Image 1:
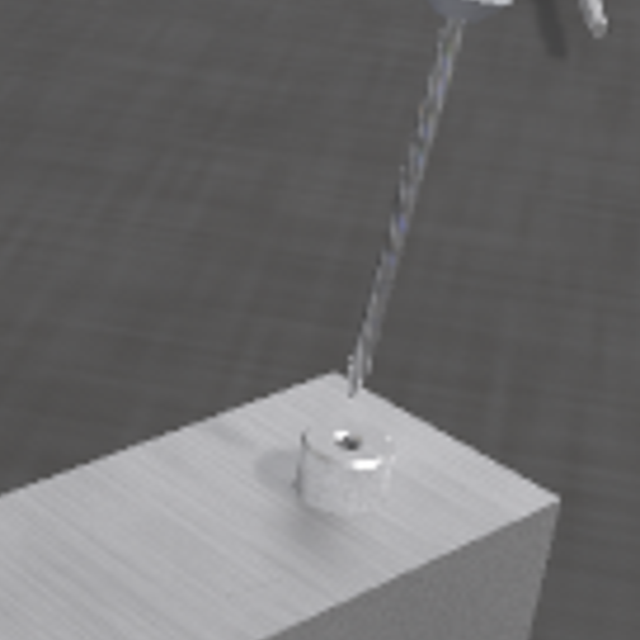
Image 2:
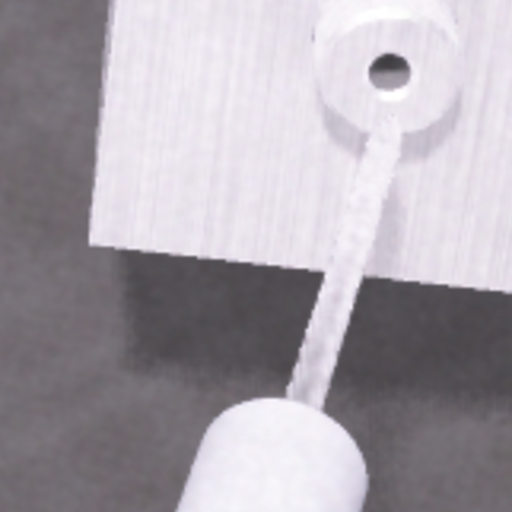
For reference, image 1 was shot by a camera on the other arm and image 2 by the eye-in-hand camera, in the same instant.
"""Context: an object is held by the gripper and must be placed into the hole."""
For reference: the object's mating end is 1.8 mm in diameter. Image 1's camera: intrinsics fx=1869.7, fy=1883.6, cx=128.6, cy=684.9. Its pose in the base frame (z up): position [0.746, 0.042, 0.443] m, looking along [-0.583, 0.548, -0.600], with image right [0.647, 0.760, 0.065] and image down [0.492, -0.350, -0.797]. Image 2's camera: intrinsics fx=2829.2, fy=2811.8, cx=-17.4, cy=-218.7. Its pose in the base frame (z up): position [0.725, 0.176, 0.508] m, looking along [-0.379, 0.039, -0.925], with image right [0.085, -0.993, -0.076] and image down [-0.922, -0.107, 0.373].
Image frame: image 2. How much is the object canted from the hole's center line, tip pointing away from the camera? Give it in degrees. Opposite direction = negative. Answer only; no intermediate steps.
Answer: 1.9
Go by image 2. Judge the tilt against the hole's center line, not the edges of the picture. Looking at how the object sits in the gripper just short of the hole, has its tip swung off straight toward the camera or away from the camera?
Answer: Its tip has swung 1.9° away from the camera.
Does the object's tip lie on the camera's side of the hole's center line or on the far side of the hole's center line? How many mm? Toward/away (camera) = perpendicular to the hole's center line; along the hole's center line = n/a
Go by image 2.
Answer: Far side, 0.4 mm
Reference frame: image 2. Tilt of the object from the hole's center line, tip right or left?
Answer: Right
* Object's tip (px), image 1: (350, 399)
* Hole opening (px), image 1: (348, 440)
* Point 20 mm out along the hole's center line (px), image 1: (380, 231)
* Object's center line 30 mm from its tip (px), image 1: (445, 56)
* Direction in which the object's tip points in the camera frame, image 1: [-0.20, 0.86, 0.47]
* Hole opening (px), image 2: (390, 75)
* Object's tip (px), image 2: (393, 115)
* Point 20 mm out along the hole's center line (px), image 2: (412, 257)
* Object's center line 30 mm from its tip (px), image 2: (302, 408)
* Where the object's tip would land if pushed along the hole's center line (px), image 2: (389, 82)
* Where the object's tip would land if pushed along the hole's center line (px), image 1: (344, 438)
